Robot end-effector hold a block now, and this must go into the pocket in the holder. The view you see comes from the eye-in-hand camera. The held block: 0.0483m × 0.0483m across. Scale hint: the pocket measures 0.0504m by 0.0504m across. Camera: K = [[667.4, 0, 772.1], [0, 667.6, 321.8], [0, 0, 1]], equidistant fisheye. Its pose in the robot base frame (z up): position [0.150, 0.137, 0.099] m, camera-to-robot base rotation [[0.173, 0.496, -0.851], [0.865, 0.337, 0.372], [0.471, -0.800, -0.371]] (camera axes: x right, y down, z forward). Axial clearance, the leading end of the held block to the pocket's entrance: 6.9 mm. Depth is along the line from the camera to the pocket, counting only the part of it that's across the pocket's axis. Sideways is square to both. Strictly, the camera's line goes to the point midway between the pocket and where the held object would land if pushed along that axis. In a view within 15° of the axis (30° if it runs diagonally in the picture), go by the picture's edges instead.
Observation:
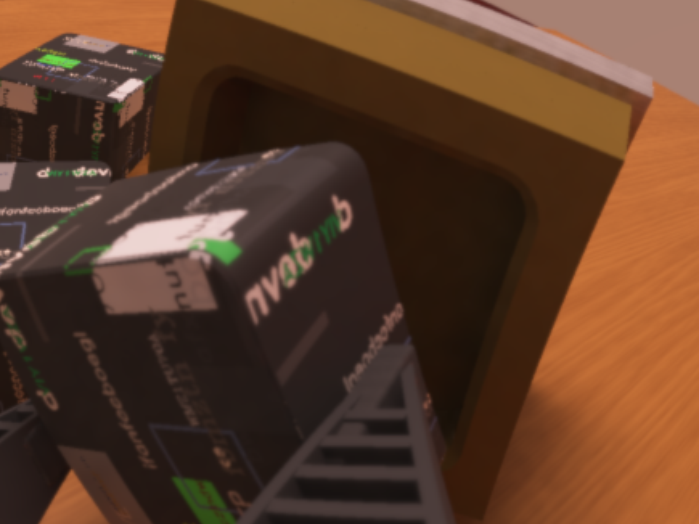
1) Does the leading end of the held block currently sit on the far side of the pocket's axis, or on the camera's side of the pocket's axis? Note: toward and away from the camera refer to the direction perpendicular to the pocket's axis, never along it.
far side
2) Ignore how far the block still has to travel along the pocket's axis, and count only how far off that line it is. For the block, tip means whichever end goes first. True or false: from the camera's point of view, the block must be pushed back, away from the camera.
False
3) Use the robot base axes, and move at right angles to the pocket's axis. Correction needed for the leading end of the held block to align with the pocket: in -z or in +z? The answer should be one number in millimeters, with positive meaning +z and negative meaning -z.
4.1
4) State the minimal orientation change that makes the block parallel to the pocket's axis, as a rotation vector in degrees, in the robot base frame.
[0, -5, 3]
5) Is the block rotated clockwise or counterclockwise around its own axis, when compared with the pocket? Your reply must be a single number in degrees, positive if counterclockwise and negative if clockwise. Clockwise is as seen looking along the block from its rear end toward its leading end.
27.2
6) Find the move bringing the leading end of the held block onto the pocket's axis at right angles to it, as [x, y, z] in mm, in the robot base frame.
[0.0, 6.1, 4.1]
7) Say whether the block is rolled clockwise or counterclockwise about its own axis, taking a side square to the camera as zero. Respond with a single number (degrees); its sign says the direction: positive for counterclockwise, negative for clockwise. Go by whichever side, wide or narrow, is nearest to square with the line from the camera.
-33.6
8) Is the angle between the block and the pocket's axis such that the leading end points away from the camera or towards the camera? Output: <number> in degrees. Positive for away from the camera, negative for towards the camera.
-6.0
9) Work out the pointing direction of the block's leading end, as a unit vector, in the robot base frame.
[-0.99, 0.06, 0.09]
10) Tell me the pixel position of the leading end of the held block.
x=263, y=325
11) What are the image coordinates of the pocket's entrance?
x=322, y=292
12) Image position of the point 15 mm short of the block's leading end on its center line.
x=207, y=393
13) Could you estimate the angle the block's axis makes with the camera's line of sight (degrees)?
48.9
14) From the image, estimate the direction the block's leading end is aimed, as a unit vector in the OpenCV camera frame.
[-0.08, -0.54, 0.83]
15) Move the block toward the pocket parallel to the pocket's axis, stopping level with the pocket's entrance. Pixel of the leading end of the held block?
x=283, y=301
